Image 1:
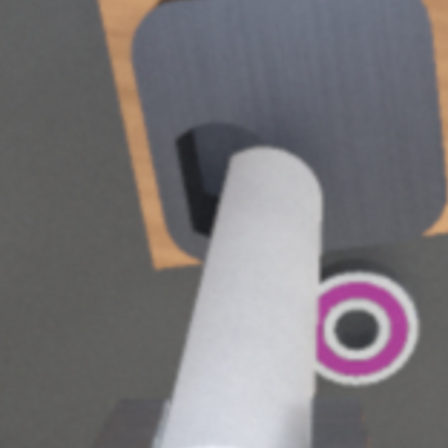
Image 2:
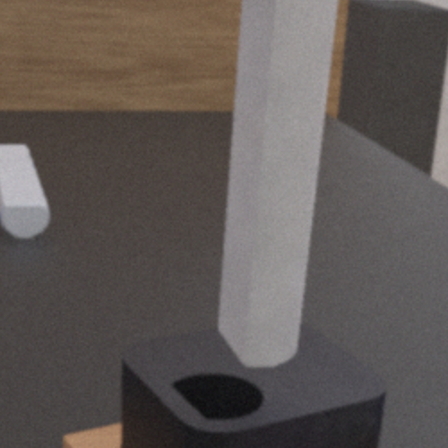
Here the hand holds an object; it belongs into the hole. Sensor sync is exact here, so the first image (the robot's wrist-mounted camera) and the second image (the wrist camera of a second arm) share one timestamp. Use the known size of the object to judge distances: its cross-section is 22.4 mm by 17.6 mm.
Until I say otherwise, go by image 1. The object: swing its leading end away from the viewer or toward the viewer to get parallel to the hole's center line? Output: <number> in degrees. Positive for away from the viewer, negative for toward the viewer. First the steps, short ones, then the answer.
Leading end at (266, 198)
50 mm back along its center line: (248, 311)
If it were straight, that would be at (253, 287)
The difference has a component of 25.4 px away from the viewer
At about 5.66 px/mm, that's 25.4 / 5.66 = 4.5 mm
Its tail end leans asin(4.5 / 50) = 5° that way, so its leading end points toward the viewer
So: 5
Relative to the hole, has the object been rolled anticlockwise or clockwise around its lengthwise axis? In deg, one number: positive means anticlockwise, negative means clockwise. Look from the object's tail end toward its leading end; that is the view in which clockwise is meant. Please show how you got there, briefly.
Across its leading end, its midline runs from (228, 198) to (303, 199)
Matched to the hole, that would run from (228, 203) to (303, 194)
So it's rolled about 8° clockwise
So: -8
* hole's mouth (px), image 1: (221, 181)
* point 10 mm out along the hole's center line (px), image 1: (217, 195)
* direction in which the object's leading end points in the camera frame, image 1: [-0.07, -0.46, 0.88]
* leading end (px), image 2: (253, 347)
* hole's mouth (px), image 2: (215, 395)
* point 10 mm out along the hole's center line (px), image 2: (216, 361)
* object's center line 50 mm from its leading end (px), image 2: (270, 164)
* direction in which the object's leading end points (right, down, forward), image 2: [-0.10, 0.88, 0.47]
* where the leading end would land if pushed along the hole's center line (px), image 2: (250, 390)
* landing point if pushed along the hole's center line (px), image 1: (268, 181)
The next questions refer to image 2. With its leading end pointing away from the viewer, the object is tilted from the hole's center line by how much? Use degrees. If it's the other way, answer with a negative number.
5
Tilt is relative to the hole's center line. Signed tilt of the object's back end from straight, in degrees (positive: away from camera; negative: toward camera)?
-5°
